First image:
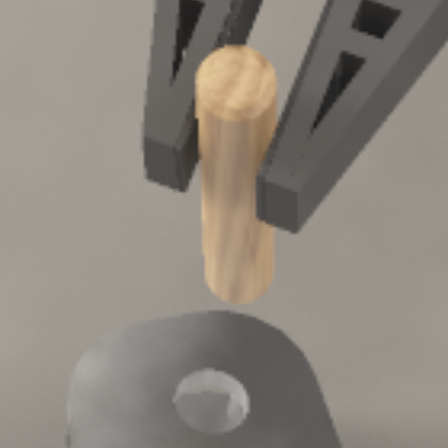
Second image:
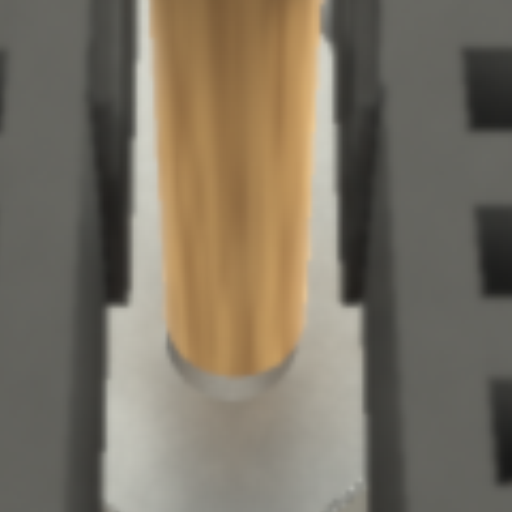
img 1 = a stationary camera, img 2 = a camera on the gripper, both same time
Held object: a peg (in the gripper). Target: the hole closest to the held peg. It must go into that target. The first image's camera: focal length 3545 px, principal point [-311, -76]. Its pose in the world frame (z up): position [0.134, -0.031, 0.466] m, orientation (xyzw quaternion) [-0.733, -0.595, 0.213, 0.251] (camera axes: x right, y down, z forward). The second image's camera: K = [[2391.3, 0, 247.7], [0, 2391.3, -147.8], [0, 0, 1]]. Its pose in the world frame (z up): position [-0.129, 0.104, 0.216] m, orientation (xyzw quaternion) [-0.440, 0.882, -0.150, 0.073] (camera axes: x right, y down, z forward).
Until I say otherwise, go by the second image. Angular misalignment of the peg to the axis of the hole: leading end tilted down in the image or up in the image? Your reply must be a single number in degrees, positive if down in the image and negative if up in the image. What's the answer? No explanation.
+18
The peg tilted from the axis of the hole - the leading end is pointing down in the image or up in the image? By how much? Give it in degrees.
Down, 18°
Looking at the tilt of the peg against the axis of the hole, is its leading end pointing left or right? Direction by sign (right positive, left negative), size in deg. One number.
0
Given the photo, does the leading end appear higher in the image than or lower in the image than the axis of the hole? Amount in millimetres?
Lower, 3.2 mm
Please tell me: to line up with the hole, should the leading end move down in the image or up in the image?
Up
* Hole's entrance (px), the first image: [211, 401]
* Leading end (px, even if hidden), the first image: [239, 273]
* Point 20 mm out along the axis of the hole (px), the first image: [226, 326]
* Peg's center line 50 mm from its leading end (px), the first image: [237, 161]
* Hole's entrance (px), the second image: [231, 332]
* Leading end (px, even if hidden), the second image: [235, 320]
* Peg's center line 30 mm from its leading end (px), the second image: [234, 79]
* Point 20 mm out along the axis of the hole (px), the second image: [231, 292]
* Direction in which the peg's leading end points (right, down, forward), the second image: [0.00, 0.61, 0.79]
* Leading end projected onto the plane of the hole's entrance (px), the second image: [235, 373]
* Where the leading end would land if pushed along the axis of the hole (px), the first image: [217, 383]
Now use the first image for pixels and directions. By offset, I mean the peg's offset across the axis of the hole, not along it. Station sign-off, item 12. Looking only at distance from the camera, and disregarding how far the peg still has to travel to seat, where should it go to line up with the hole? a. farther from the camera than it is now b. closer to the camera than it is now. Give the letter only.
b
